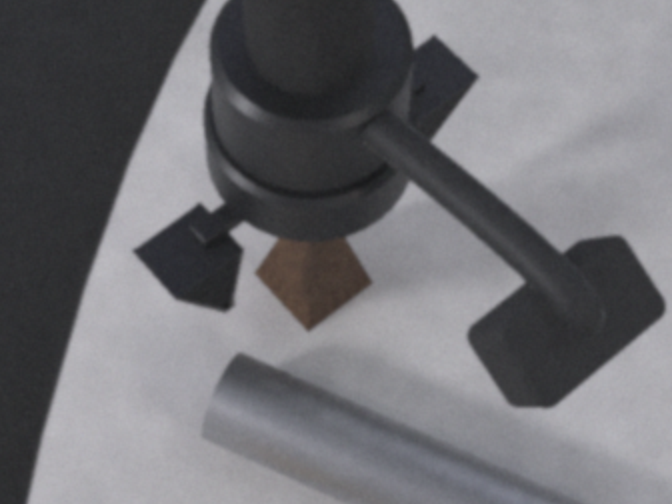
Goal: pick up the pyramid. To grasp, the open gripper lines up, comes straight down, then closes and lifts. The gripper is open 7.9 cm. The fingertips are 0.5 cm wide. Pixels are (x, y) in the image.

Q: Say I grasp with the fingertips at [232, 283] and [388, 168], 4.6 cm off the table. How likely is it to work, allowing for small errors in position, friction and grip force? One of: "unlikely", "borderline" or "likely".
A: likely
